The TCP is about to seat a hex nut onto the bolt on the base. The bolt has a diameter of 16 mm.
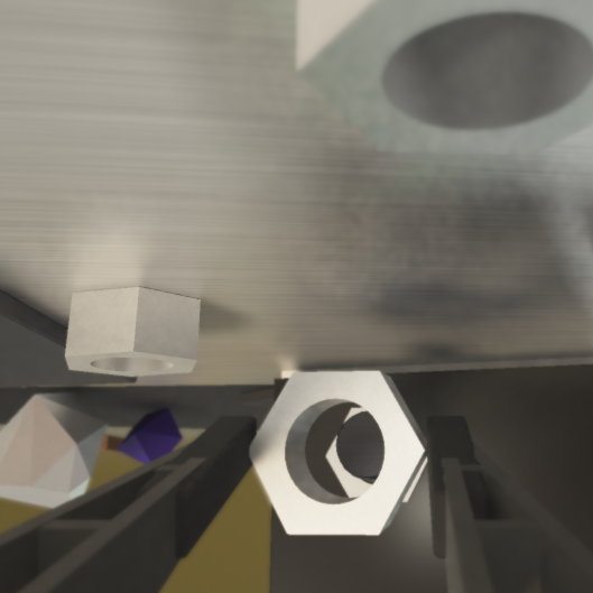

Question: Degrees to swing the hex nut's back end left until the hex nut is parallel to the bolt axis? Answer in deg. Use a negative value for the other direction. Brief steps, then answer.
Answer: Leading end at x=350, y=448
10 mm back along its center line: x=338, y=450
If it were straight, that would be at x=343, y=444
The difference has a component of 4.6 px left
At about 5.91 px/mm, that's 4.6 / 5.91 = 0.8 mm
Its back end leans asin(0.8 / 10) = 5° that way, so its leading end points right
Answer: -5
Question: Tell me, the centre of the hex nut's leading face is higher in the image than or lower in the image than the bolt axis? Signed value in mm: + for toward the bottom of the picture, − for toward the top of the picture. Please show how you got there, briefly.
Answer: Leading end at x=350, y=448, bolt at x=368, y=444
Gap along the axis ≈ 39.8 mm
Pushed straight on, it lands at x=368, y=461
Its miss has a component of 17.3 px toward the bottom of the picture
Scale that way ≈ 4.45 px/mm
Offset = 17.3 / 4.45 = 3.9 mm
Answer: 3.9
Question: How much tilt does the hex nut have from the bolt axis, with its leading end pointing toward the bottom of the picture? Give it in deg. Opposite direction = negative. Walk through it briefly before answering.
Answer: Leading end at x=350, y=448
10 mm back along its center line: x=338, y=450
If it were straight, that would be at x=343, y=444
The difference has a component of 5.5 px toward the bottom of the picture
At about 6.14 px/mm, that's 5.5 / 6.14 = 0.9 mm
Its back end leans asin(0.9 / 10) = 5° that way, so its leading end points toward the top of the picture
Answer: -5
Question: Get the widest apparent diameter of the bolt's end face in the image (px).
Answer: 64
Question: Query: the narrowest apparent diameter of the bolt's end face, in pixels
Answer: 61
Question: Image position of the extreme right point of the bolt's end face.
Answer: x=399, y=443
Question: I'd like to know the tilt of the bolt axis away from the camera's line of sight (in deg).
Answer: 7
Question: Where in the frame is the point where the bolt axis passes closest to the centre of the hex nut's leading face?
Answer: x=349, y=426
